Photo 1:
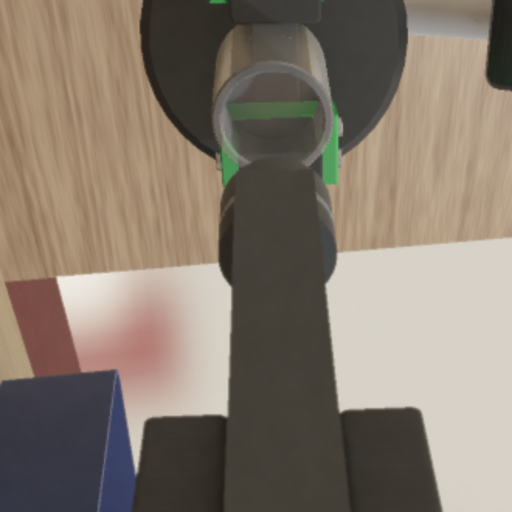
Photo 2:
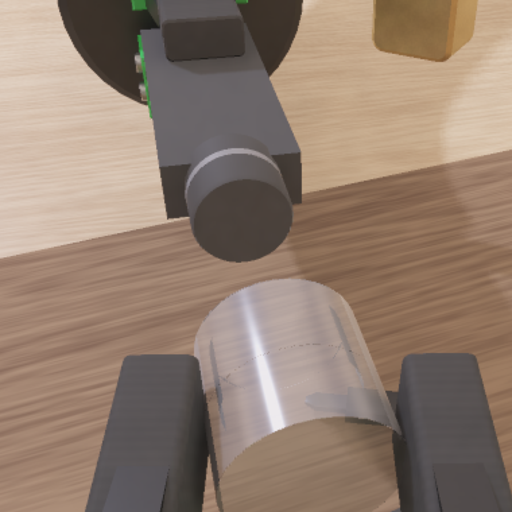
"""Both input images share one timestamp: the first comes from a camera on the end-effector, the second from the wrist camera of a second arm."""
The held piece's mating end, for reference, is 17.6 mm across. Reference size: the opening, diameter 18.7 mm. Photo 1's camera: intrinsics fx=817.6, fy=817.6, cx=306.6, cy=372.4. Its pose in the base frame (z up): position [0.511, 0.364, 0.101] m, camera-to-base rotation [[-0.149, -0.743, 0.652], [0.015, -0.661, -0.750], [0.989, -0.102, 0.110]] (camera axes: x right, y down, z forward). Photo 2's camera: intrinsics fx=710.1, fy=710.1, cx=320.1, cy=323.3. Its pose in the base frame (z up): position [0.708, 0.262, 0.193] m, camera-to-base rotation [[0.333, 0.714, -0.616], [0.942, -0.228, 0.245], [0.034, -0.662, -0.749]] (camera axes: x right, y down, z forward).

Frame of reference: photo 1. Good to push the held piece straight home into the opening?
Yes. It's lined up and straight, so slide it straight in.
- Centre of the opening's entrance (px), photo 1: (272, 122)
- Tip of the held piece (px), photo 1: (275, 205)
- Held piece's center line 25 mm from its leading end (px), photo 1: (279, 299)
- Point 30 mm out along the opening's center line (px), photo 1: (275, 206)
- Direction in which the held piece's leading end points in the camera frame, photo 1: [-0.05, -0.67, 0.74]
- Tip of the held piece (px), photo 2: (243, 222)
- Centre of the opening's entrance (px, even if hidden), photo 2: (276, 341)
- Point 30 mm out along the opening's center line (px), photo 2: (243, 221)
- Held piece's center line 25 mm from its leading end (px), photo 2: (223, 150)
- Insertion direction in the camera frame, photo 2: [0.23, 0.66, -0.71]
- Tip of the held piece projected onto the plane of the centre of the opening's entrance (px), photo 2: (276, 341)
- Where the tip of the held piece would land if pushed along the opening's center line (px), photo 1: (272, 122)
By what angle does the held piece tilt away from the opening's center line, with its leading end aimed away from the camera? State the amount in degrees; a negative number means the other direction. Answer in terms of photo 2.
0
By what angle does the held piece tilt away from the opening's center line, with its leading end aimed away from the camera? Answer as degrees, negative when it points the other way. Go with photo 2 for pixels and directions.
0
